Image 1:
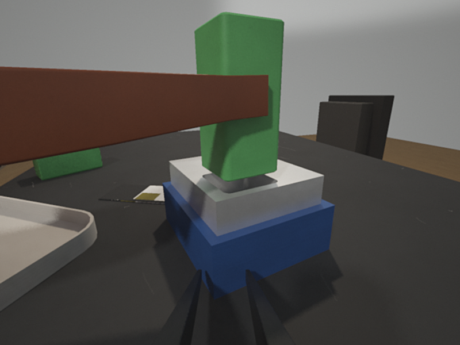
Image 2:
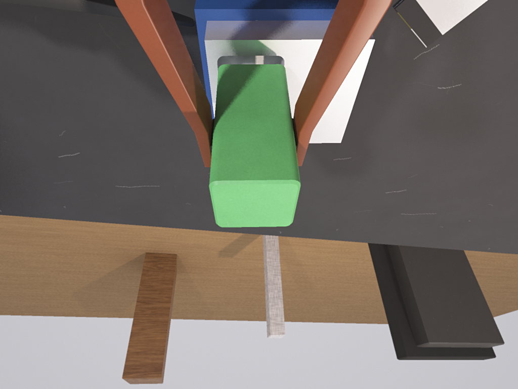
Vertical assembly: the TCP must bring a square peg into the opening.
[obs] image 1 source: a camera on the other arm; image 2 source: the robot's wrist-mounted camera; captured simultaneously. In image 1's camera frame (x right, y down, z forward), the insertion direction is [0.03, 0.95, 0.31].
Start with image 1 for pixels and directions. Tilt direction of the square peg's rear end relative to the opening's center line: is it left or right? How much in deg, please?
0°
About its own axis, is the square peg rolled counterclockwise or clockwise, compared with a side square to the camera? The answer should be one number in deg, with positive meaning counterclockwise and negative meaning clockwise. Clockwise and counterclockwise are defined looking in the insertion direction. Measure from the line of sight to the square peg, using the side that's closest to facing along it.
31
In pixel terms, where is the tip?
[237, 168]
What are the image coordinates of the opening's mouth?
[238, 178]
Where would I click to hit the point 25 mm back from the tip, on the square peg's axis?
[237, 132]
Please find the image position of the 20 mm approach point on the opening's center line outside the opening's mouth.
[238, 149]
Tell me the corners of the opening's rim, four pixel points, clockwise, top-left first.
[200, 175], [247, 166], [280, 181], [226, 194]
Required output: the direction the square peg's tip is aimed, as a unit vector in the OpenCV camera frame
[0.02, 0.95, 0.32]
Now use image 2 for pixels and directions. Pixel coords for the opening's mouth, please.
[251, 85]
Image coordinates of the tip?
[251, 91]
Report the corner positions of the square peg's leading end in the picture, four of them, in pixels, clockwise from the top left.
[219, 65], [283, 64], [279, 114], [224, 114]
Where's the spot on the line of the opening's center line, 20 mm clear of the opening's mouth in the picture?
[251, 105]
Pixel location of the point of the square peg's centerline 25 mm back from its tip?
[252, 118]
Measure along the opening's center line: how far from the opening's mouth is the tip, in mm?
6.7 mm
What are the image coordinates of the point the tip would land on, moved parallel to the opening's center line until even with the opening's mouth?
[251, 85]
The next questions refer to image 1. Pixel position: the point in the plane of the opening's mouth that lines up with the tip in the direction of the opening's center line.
[238, 178]
